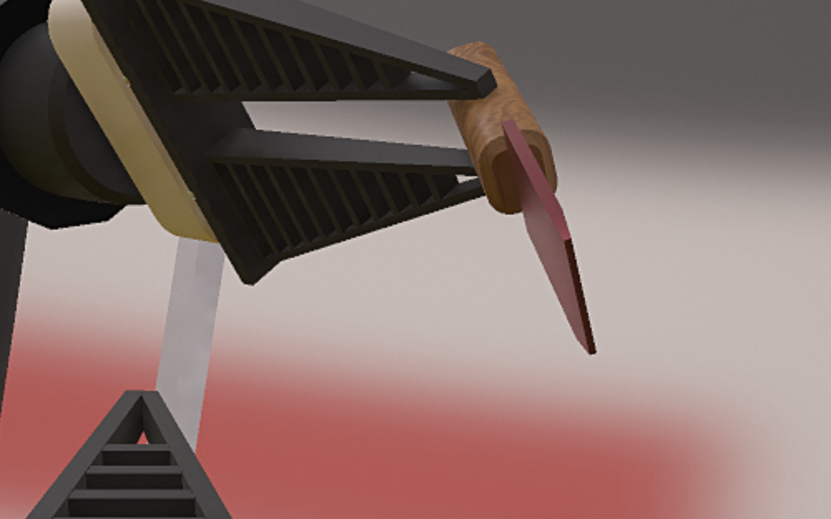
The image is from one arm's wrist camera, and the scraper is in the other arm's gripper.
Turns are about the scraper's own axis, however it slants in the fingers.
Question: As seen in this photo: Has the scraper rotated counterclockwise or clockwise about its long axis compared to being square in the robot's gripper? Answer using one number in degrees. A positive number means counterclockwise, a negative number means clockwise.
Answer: -8
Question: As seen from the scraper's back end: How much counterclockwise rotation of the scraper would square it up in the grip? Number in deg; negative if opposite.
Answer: -8
